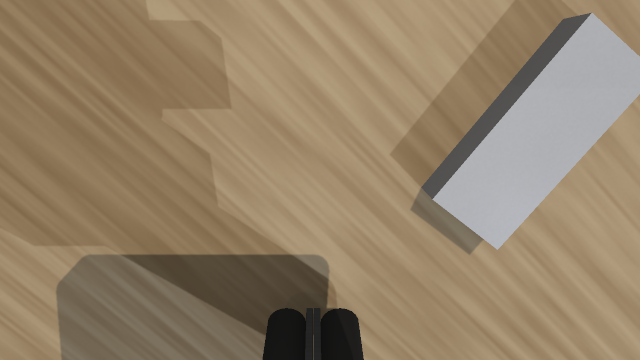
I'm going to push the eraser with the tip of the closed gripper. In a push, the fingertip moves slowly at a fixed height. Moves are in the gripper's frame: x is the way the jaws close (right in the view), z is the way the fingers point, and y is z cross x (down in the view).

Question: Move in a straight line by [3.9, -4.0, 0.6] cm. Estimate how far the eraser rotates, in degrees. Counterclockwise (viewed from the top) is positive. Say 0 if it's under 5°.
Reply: 0

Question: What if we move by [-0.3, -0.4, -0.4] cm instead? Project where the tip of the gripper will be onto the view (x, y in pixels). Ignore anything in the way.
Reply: [302, 332]
